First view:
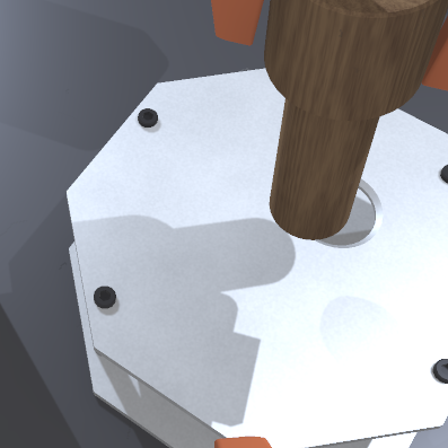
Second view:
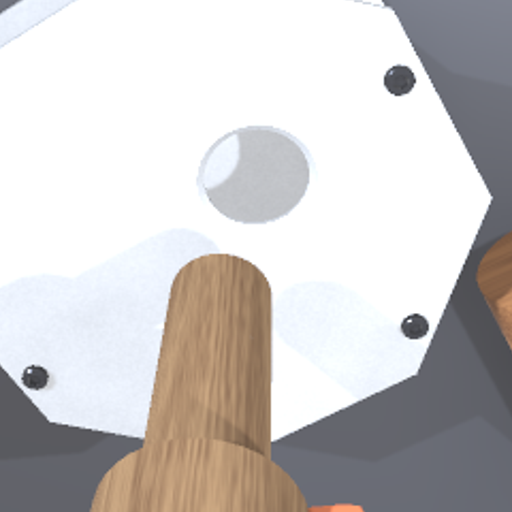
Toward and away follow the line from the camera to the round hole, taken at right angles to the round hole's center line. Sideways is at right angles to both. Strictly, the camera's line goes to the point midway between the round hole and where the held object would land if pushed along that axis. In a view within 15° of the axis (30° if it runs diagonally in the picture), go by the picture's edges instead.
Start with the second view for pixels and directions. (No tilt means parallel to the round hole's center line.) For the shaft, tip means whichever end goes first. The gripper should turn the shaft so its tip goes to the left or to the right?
So the tip goes to the left.

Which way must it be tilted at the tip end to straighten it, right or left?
left

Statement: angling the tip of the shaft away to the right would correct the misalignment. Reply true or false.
false

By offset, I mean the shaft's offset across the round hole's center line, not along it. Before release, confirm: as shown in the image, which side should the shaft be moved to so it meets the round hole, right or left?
Right

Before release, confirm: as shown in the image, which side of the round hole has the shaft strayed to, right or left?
Left

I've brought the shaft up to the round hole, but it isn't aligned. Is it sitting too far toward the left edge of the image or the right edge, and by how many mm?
The left edge, 8.3 mm

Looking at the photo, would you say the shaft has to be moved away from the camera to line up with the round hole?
No

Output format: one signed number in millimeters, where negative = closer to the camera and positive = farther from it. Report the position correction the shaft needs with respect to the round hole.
-12.5
